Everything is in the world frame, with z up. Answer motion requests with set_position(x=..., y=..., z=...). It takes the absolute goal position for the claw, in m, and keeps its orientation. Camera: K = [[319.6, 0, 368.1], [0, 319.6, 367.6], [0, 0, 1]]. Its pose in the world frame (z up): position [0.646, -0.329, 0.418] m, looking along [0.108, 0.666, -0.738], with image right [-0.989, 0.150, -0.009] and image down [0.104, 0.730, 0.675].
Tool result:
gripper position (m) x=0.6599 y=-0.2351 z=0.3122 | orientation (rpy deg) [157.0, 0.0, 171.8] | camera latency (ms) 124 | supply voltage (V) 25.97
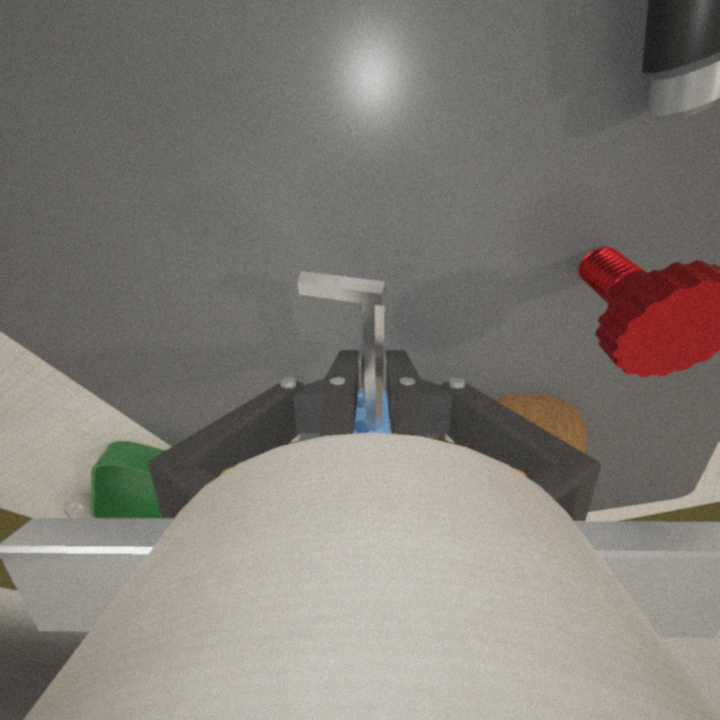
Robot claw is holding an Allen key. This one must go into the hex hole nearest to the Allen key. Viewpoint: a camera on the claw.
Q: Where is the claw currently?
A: x=0.6599 y=-0.2351 z=0.3122

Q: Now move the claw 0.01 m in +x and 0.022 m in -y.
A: set_position(x=0.6699, y=-0.2571, z=0.3122)

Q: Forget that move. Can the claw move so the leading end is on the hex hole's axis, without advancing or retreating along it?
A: set_position(x=0.6653, y=-0.2357, z=0.3125)
